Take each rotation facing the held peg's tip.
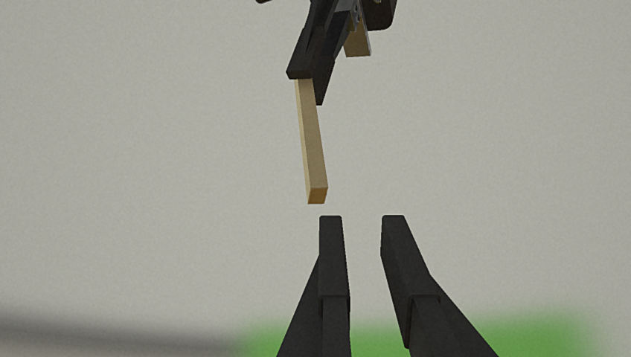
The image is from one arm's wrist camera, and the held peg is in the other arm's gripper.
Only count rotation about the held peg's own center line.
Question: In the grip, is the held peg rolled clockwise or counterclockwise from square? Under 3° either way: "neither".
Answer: Clockwise
